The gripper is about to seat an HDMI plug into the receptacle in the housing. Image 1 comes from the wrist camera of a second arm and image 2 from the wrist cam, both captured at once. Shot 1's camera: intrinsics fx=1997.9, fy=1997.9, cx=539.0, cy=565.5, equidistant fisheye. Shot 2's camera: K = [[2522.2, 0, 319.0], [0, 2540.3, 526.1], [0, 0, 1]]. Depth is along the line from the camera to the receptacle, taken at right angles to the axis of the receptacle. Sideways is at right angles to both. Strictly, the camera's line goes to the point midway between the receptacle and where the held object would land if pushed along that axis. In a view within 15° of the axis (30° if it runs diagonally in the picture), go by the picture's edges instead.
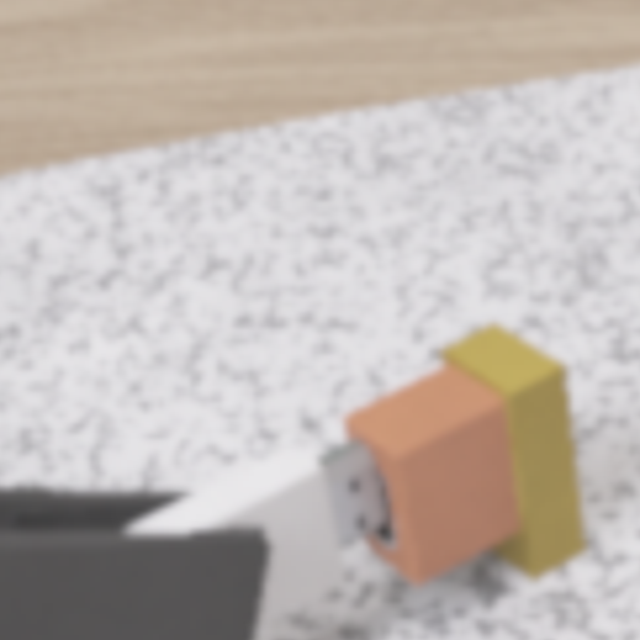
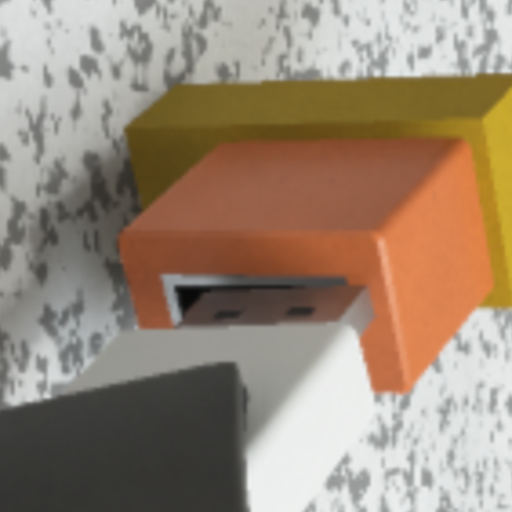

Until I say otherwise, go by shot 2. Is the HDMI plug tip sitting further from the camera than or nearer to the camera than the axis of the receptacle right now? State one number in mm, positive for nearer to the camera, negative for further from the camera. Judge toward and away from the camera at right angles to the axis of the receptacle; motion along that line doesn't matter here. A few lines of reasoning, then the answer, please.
Shot 2: leading end at [293, 312], receptacle at [260, 314]
Shot 1: leading end at [373, 484], receptacle at [379, 502]
Let g be the gap along the axis, d the offset away from shot 2's camera, and s the offset to the right in shot 2
s ≈ 1.8 mm
In shot 2 it looks -1.8 mm out along the axis: 0.61 g + 0.79 d - 0.01 s = -1.8
In shot 1 it looks -0.4 mm out along the axis: 0.92 g - 0.01 d - 0.38 s = -0.4
Solving: g = 0.3 mm, d = -2.5 mm
Final answer: 2.5
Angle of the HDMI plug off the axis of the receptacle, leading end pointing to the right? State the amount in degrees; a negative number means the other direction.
-2
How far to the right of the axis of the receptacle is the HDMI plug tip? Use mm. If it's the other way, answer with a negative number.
1.8
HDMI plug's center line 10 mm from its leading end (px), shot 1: [314, 516]
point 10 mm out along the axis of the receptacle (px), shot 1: [319, 534]
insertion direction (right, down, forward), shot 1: [0.79, -0.44, 0.43]
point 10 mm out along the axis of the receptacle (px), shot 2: [204, 373]
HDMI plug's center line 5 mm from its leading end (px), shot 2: [267, 344]
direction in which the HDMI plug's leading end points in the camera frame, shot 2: [0.38, -0.54, 0.75]
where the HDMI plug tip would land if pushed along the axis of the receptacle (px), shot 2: [295, 311]
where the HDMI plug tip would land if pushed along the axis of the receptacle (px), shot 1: [375, 483]
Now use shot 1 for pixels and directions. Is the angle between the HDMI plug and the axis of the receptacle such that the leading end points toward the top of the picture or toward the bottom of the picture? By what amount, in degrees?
1° up
